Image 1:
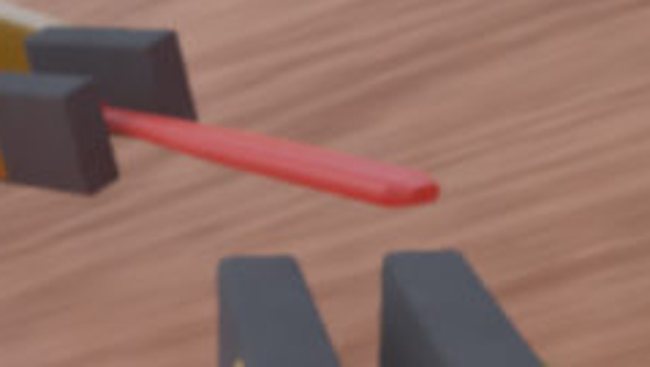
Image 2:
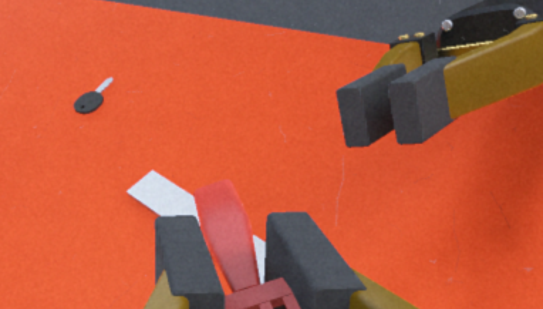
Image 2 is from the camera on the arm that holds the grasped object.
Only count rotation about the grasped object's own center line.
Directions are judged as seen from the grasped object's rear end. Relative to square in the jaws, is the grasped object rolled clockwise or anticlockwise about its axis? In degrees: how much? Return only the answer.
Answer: anticlockwise, 19°
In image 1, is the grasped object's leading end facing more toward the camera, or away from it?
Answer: toward
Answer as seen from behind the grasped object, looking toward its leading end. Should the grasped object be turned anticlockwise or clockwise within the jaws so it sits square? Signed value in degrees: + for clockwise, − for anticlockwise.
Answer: 19
